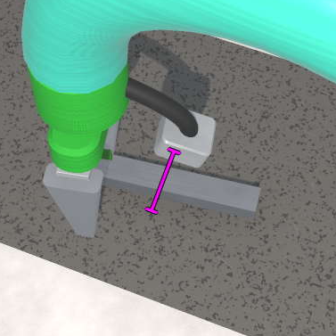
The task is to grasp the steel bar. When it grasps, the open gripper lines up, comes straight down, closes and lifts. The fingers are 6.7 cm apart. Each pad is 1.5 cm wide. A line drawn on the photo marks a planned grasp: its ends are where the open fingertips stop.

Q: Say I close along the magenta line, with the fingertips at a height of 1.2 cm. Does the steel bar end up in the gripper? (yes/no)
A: yes
